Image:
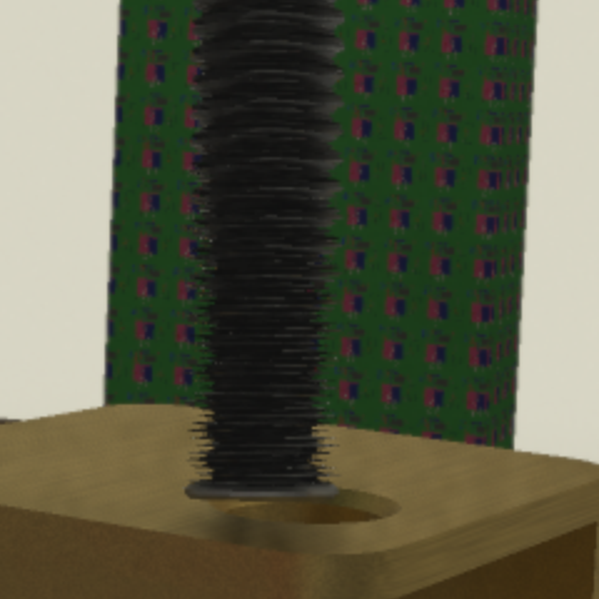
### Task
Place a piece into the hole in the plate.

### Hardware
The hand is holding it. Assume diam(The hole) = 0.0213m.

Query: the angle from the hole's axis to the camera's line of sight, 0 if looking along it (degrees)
79°
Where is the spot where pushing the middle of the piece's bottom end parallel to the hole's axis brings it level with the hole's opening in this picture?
(260, 517)
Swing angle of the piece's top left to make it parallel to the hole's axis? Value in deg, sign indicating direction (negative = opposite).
-2
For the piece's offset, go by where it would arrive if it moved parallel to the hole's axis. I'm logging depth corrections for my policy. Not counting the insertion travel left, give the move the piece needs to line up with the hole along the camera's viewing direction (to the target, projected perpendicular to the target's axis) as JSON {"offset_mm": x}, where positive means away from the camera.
{"offset_mm": 10.2}
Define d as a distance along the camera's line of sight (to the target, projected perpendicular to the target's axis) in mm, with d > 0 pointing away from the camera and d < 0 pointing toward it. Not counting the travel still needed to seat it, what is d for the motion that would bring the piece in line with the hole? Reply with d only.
10.2
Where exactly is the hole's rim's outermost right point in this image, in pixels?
(386, 506)
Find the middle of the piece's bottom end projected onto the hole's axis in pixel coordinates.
(305, 484)
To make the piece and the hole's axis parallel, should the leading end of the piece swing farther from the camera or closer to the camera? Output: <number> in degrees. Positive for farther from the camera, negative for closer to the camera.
+9
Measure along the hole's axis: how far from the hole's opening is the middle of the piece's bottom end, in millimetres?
2.5 mm
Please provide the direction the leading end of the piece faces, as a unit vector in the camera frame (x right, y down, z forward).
[-0.01, 1.00, -0.08]
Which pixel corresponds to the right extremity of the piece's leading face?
(333, 498)
